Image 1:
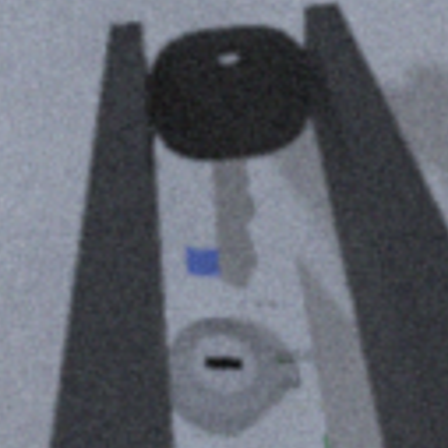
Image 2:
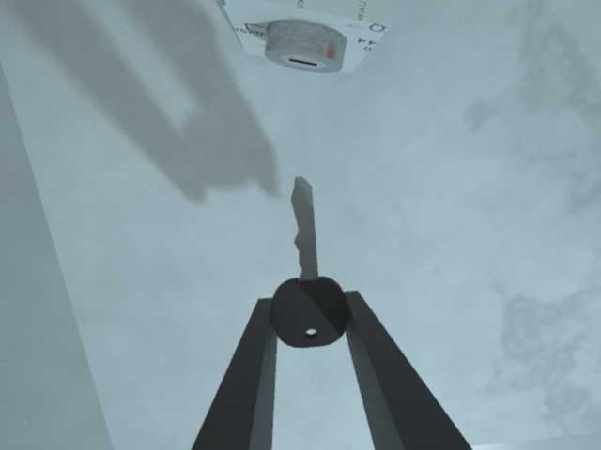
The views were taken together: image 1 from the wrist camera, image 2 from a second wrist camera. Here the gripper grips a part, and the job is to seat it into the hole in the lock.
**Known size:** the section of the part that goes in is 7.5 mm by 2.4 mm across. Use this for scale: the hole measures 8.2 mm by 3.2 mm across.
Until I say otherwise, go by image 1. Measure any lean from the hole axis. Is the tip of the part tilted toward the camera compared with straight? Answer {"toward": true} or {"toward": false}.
{"toward": false}
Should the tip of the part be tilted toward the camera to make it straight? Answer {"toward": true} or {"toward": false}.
{"toward": true}
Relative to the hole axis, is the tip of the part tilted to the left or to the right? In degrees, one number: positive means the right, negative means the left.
14
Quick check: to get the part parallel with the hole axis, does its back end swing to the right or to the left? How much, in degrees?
14° right
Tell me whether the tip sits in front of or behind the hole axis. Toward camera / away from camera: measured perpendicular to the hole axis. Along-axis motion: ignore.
in front
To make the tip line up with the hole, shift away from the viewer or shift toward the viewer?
away
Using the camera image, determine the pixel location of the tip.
(241, 283)
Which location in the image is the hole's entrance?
(223, 363)
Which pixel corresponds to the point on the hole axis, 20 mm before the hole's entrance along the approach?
(244, 303)
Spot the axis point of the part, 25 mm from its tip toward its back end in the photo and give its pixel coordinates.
(235, 187)
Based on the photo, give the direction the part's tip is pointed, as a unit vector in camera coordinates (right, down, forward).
[0.06, 0.78, 0.63]
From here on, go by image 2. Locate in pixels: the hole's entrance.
(303, 62)
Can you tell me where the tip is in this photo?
(298, 177)
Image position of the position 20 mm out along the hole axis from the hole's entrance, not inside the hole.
(292, 132)
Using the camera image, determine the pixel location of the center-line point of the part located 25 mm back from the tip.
(304, 255)
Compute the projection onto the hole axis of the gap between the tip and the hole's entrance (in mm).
32.6
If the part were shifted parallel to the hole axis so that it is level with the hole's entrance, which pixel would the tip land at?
(318, 60)
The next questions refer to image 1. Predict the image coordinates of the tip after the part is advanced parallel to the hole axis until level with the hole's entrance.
(207, 386)
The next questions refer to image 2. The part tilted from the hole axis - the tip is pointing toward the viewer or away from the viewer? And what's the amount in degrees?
1° toward
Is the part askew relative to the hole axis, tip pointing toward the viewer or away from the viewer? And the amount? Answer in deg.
1° toward
